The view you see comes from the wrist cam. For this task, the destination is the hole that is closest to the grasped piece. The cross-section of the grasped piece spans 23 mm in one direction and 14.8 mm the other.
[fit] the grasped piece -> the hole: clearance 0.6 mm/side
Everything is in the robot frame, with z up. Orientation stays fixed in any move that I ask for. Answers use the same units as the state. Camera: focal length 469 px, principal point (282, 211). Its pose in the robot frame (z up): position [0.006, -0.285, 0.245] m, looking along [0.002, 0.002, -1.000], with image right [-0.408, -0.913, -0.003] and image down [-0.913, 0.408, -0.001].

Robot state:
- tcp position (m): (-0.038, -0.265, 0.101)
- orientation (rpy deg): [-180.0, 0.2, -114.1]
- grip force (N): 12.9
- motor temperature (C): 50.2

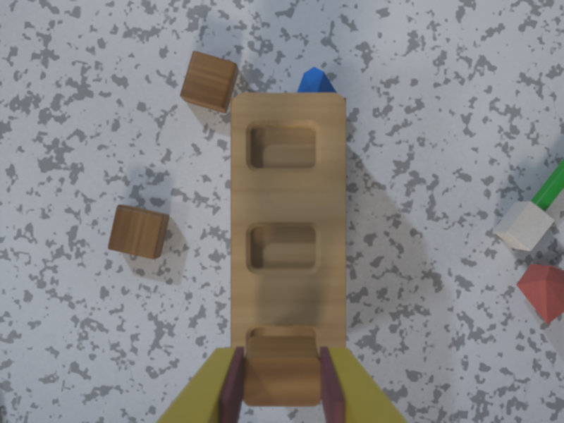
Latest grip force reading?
12.9 N
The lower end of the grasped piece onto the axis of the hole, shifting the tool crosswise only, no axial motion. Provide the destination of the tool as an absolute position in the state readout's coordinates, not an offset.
(-0.038, -0.265, 0.101)
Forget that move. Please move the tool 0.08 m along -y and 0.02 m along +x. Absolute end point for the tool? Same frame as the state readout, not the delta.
(-0.018, -0.345, 0.101)
